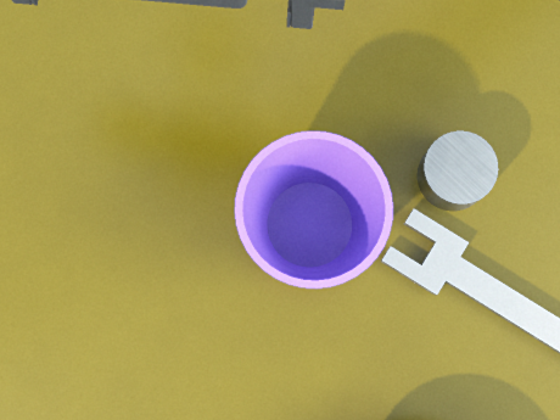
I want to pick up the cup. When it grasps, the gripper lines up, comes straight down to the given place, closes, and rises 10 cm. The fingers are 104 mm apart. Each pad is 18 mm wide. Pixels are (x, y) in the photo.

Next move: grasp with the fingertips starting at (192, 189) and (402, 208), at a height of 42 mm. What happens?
It's held firmly, and lifts cleanly.
